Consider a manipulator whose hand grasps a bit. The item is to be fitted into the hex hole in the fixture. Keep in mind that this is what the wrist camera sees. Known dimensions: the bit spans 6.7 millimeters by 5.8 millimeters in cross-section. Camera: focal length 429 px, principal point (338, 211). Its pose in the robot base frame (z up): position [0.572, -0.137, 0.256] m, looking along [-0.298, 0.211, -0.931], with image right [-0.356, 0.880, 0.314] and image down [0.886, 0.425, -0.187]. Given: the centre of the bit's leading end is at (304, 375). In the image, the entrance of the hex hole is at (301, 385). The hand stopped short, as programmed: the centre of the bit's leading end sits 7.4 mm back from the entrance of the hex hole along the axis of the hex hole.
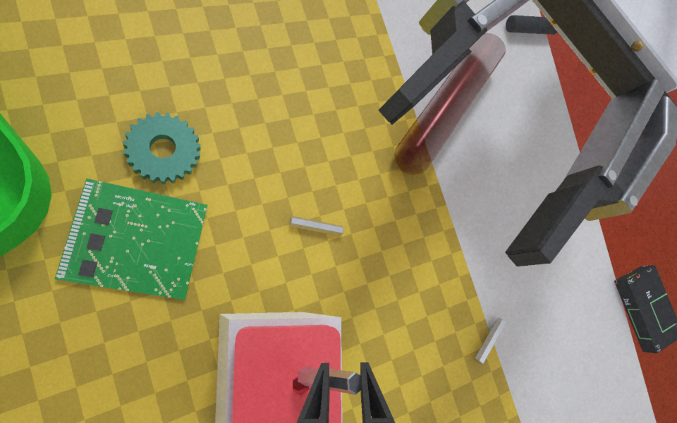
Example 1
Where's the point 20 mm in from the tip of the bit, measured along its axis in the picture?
(332, 380)
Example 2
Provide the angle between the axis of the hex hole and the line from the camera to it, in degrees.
13
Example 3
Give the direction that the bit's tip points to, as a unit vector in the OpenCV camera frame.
[-0.54, 0.24, 0.81]
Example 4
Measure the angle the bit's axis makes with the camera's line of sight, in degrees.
29
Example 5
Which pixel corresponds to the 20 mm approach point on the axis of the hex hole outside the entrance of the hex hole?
(308, 397)
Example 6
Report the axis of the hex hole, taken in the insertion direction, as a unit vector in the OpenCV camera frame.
[-0.21, 0.19, 0.96]
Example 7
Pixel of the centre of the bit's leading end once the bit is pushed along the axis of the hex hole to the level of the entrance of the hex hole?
(301, 372)
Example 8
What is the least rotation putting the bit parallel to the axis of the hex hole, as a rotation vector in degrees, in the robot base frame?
[18, 12, 0]
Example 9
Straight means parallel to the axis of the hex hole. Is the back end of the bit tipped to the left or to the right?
right
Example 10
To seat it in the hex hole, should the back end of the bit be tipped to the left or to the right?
left
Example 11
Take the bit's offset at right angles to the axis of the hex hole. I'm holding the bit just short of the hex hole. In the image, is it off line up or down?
up
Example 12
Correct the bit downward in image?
Yes
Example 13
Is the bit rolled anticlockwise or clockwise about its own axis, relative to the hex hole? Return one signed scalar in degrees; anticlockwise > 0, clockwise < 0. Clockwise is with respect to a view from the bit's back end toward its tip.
0
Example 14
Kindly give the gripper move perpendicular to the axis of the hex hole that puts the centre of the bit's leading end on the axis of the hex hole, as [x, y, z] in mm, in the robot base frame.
[4.5, 1.6, 0.0]
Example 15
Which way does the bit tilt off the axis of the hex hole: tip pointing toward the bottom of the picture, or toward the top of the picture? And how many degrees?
4° down
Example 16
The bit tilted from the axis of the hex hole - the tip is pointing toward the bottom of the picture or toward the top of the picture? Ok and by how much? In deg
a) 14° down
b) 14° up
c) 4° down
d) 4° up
c
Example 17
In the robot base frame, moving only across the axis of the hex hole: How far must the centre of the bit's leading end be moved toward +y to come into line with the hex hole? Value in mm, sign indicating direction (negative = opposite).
+1.6
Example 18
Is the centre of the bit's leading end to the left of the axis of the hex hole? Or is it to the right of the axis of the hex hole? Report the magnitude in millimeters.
0.2 mm right
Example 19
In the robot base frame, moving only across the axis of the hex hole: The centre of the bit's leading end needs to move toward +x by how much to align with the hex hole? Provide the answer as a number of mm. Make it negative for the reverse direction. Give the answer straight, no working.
+4.5
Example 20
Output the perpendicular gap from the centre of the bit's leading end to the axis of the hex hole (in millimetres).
4.8
